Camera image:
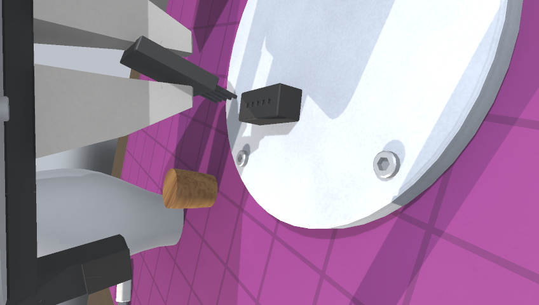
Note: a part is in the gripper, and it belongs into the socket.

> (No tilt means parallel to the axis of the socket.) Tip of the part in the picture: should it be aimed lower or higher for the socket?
higher
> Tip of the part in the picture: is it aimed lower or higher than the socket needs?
lower
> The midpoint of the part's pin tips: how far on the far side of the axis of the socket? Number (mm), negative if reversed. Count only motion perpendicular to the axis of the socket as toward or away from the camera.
3.7
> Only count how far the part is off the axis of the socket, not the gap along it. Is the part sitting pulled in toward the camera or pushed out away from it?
Pushed out away from the camera, 3.7 mm.
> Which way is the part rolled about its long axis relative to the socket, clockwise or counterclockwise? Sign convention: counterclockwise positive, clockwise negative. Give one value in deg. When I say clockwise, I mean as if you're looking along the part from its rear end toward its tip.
0
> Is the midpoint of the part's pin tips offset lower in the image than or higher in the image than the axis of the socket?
Lower
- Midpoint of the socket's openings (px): (257, 103)
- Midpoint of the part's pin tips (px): (225, 99)
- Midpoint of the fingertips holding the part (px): (190, 71)
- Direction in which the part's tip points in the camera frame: [0.76, 0.34, 0.55]
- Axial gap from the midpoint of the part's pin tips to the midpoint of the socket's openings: 10.5 mm
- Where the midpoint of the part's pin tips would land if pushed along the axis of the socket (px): (251, 105)
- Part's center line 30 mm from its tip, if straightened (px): (137, 78)
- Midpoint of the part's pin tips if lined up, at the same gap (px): (231, 97)
